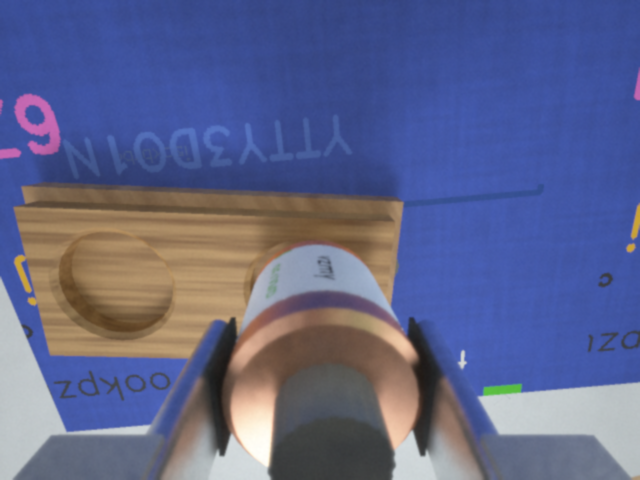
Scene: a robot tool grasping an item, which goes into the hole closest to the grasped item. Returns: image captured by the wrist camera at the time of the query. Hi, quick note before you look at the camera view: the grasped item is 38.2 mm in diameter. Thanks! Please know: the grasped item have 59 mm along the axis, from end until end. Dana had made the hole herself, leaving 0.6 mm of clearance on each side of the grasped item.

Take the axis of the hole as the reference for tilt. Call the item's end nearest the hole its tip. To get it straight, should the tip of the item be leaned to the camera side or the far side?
Lean it 2° to the camera side.
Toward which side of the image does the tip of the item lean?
Left
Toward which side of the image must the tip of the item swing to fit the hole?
Right
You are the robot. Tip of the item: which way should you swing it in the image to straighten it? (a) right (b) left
a
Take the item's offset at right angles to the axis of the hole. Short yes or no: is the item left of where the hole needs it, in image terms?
No
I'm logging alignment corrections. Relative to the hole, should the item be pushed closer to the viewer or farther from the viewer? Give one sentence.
It should be pushed farther from the viewer.
